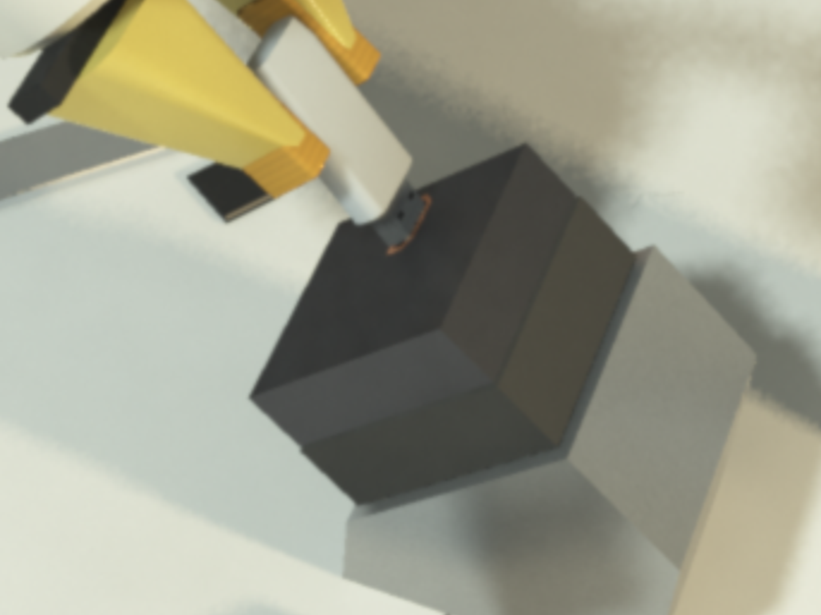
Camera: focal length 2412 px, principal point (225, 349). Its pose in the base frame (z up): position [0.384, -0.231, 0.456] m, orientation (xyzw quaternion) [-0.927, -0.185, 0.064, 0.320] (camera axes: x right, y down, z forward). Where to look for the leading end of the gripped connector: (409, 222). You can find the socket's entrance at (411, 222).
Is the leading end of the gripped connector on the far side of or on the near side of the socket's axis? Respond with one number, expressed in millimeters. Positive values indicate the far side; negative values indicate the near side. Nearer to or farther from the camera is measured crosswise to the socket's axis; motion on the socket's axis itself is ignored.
-3.7
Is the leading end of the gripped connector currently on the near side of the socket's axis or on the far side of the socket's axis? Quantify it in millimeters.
near side, 3.7 mm
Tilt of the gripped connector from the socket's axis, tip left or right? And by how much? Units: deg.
left, 5°
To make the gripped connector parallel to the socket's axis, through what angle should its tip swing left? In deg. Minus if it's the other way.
-5
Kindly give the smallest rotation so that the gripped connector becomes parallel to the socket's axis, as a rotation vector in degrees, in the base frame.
[2, -5, 2]
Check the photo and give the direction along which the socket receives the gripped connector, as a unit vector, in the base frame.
[0.73, 0.00, -0.68]
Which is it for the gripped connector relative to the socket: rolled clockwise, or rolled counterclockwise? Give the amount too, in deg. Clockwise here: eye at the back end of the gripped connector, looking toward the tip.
counterclockwise, 1°
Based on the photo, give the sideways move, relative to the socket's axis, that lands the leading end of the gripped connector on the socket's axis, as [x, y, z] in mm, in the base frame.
[-1.7, 2.7, -1.8]
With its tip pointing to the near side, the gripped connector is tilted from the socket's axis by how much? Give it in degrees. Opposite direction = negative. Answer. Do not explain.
-2
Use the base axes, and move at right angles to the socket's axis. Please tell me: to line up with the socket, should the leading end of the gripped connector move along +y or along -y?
+y
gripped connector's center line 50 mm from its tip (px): (267, 45)
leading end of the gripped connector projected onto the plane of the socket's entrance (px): (415, 228)
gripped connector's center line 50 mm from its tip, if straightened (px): (249, 59)
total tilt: 6°
